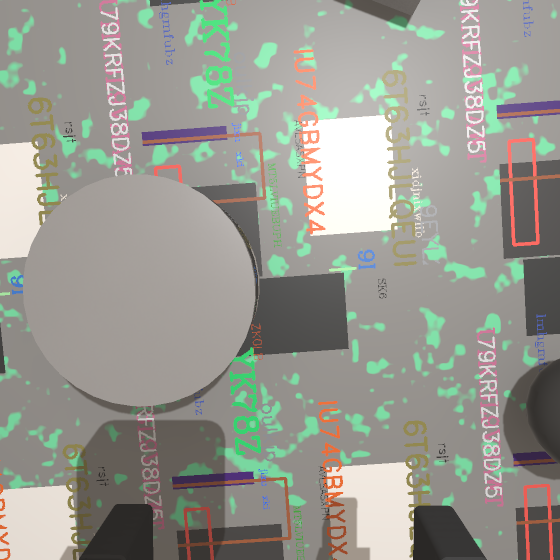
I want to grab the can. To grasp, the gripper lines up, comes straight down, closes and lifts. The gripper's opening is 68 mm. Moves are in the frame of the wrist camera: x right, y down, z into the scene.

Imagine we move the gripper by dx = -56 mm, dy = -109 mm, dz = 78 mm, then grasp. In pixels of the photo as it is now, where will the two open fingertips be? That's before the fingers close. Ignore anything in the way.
[67, 184] and [228, 184]

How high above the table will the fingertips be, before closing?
5 mm

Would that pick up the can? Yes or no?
No
